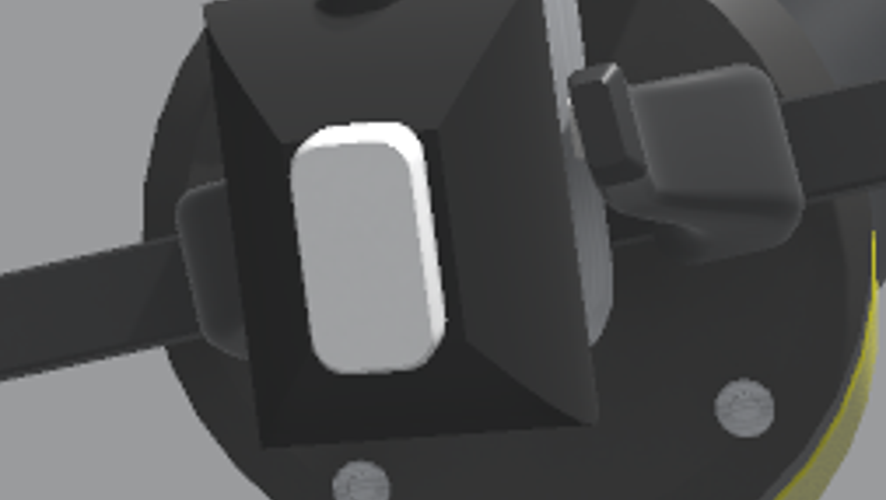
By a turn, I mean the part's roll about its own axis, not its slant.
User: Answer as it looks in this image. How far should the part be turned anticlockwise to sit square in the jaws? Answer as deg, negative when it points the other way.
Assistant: 7

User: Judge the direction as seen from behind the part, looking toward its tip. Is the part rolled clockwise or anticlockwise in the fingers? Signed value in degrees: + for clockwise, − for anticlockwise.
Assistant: -7
